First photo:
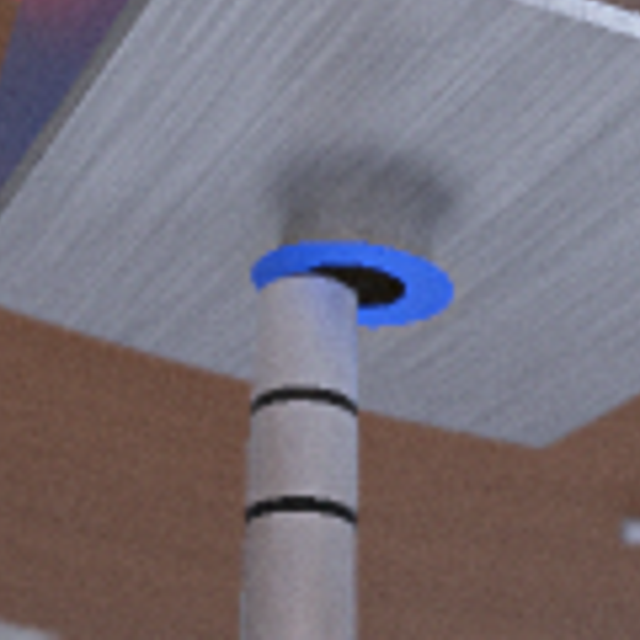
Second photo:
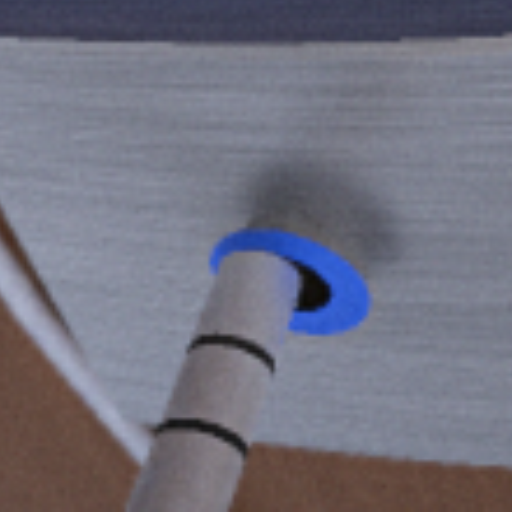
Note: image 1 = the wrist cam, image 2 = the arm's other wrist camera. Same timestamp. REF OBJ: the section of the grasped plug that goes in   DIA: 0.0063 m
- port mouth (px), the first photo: [352, 285]
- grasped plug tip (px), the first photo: [307, 289]
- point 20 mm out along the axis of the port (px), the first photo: [316, 573]
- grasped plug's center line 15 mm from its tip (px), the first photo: [301, 494]
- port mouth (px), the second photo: [289, 283]
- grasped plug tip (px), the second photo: [262, 266]
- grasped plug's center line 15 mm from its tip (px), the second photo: [208, 424]
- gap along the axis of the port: 0.4 mm
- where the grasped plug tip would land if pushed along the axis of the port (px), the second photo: [264, 262]
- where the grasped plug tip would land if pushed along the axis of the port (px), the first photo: [308, 283]
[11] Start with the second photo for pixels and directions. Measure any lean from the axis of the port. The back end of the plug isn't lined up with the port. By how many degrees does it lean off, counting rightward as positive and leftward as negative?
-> +8°
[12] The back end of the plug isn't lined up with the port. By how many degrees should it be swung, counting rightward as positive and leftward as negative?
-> -8°
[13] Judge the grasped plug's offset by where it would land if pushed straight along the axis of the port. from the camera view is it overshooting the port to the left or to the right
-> to the left
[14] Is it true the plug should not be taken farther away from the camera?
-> No
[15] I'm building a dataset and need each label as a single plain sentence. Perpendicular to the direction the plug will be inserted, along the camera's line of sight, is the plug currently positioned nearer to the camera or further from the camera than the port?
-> It is positioned nearer to the camera.
